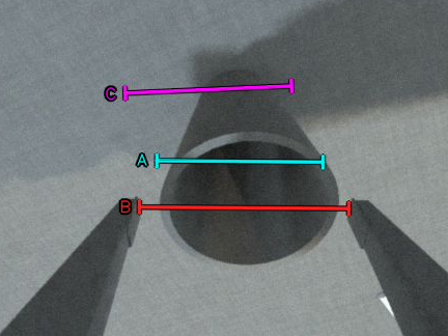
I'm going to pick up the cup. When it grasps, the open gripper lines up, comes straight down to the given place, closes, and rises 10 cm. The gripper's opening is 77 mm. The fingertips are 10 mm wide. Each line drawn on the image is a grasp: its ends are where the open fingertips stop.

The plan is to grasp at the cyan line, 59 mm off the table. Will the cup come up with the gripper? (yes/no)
yes
